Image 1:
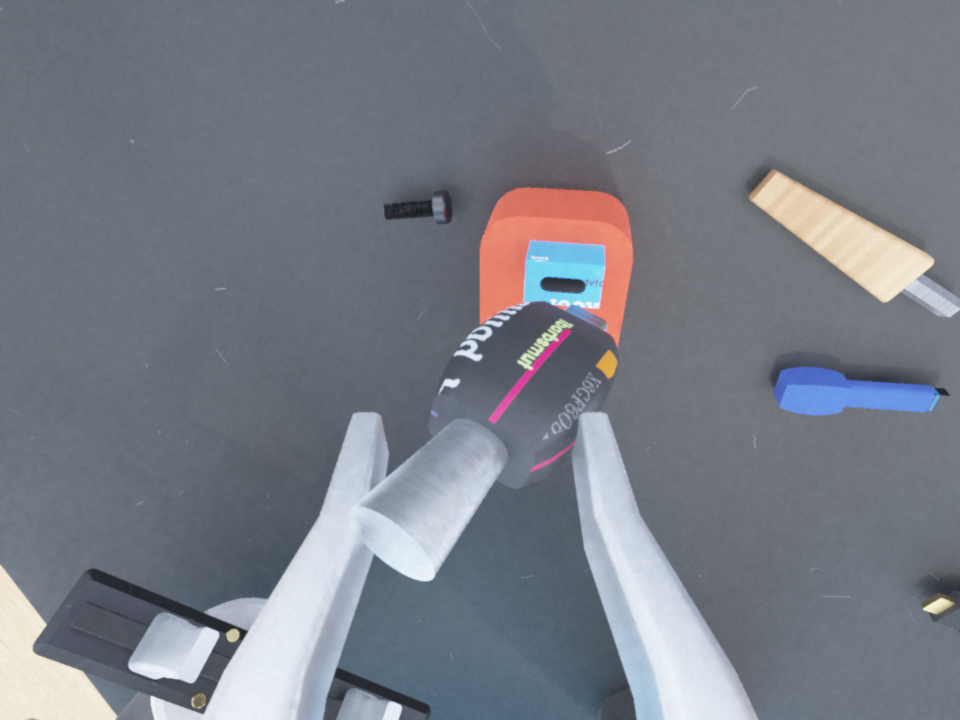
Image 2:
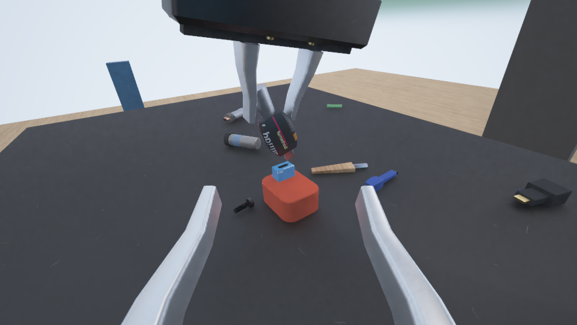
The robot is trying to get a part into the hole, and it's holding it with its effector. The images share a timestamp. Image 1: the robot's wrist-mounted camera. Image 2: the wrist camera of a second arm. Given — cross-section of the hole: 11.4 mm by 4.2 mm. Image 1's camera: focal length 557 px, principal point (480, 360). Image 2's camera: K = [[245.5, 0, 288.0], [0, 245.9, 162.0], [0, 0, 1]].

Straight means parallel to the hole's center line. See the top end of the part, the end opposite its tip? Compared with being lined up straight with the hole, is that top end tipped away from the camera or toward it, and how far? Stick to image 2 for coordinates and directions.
Toward the camera, 11 degrees.
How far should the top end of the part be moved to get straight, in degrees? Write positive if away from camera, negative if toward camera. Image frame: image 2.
+11°
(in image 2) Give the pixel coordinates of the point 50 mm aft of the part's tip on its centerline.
(268, 114)
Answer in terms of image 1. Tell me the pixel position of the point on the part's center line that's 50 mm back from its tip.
(477, 443)
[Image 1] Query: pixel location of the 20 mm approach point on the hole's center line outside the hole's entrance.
(558, 329)
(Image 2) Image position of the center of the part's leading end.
(290, 157)
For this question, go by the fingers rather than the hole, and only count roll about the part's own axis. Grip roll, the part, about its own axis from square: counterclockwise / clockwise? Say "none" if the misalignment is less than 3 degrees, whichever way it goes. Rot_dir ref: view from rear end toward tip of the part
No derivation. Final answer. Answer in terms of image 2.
clockwise
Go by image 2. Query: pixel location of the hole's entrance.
(283, 166)
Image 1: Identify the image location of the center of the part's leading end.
(587, 317)
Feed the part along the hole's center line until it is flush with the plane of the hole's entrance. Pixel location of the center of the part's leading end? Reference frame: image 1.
(587, 299)
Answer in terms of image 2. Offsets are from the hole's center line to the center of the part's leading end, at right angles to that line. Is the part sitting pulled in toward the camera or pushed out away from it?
Pushed out away from the camera, 1 mm.
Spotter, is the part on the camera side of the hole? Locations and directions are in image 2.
No
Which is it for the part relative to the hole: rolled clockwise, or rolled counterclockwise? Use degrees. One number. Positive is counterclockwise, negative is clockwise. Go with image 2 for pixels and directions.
-13
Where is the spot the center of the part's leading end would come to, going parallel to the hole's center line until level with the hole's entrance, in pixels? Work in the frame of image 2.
(290, 165)
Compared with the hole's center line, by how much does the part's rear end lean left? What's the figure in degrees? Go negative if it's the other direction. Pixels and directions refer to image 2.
19
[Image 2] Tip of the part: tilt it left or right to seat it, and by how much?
Left by 19°
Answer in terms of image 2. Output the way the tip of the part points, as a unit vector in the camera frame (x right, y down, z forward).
[0.36, 0.71, 0.61]
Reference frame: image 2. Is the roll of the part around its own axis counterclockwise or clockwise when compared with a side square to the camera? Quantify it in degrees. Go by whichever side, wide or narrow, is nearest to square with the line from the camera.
Hard to tell from this view: probably between 13 degrees clockwise and 29 degrees counterclockwise. I'd look again from closer, or from another side.
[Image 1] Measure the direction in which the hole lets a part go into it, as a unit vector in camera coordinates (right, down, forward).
[0.16, -0.58, 0.80]
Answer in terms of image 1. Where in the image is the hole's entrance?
(562, 285)
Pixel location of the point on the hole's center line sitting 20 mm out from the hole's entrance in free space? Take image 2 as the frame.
(281, 147)
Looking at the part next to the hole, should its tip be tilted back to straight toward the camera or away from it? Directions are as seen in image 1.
Its tip should be tilted back toward the camera.
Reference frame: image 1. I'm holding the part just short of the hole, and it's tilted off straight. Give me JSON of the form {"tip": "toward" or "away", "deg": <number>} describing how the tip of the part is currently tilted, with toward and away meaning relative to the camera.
{"tip": "away", "deg": 2}
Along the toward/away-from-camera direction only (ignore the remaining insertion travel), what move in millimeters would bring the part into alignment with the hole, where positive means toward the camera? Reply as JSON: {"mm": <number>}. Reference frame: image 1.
{"mm": 4}
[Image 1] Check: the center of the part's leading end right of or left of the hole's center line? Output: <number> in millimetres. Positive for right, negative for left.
6
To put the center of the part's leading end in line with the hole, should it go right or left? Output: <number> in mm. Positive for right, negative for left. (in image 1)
-6
